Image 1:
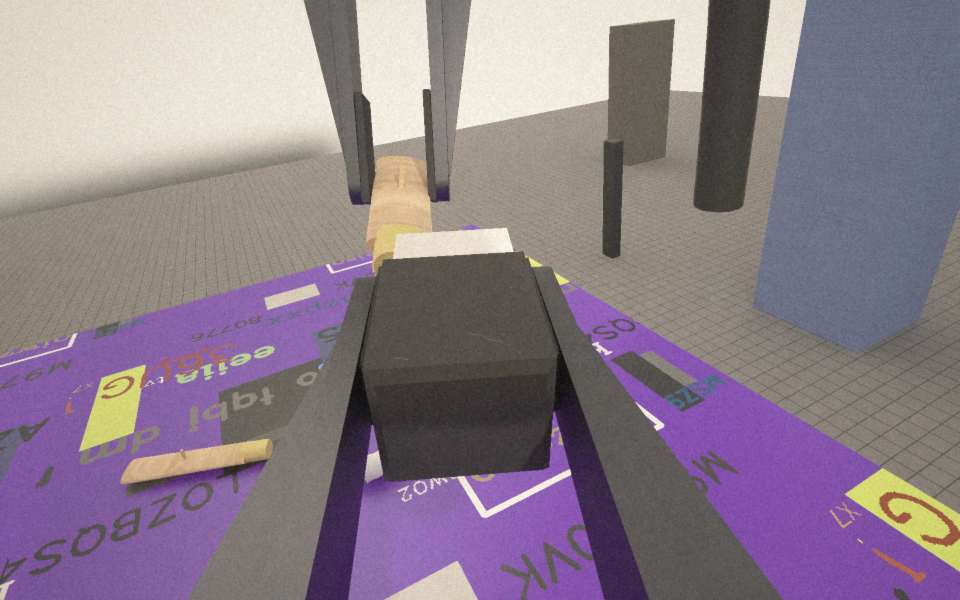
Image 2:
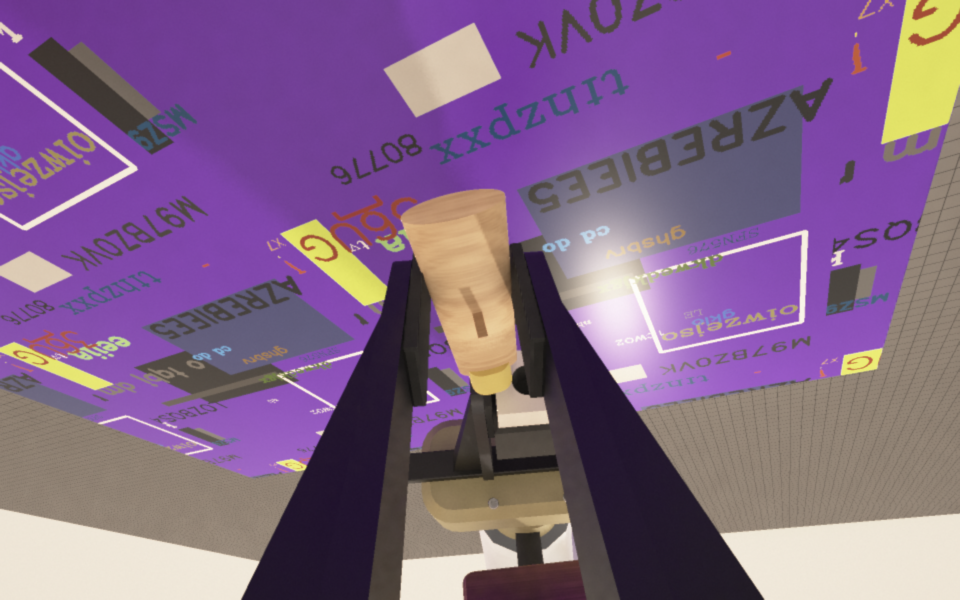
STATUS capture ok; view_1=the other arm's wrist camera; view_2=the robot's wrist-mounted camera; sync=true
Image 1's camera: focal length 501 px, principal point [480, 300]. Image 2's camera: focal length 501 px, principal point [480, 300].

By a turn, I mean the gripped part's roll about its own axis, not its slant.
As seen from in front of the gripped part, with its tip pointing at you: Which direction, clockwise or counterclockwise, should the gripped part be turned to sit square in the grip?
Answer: counterclockwise

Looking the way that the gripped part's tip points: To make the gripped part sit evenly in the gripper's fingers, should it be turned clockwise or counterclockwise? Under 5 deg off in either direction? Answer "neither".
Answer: clockwise

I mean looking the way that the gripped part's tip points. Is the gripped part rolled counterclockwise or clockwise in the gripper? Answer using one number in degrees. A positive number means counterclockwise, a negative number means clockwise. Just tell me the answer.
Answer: 8.3

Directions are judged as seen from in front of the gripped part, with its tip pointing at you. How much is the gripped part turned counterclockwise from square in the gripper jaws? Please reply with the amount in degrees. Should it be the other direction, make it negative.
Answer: -8.3
